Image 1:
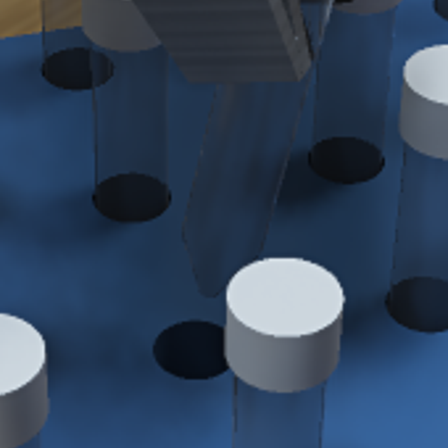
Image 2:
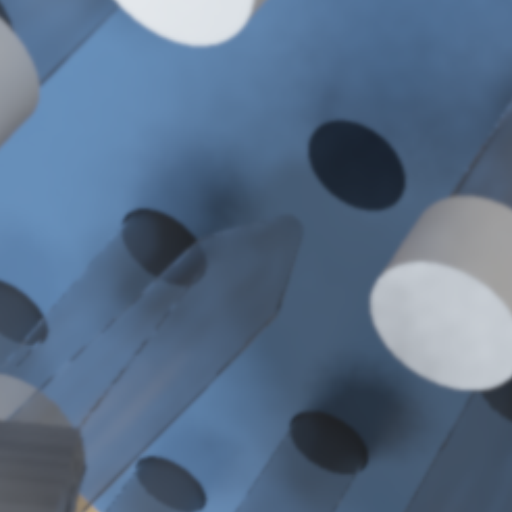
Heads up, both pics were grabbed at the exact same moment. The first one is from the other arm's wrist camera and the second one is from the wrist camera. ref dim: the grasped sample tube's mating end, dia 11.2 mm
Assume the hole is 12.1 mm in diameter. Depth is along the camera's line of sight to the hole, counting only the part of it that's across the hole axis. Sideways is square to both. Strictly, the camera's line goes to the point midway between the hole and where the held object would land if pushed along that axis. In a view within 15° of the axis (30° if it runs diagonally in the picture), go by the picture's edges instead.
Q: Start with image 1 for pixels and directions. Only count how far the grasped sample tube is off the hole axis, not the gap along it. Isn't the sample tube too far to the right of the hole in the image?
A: Yes

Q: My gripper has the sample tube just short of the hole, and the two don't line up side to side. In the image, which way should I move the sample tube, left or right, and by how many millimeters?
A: Left, 1.7 mm

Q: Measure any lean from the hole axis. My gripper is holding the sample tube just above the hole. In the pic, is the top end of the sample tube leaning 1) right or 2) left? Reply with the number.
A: 1

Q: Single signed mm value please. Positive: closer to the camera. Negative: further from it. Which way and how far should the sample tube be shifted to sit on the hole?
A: -0.9
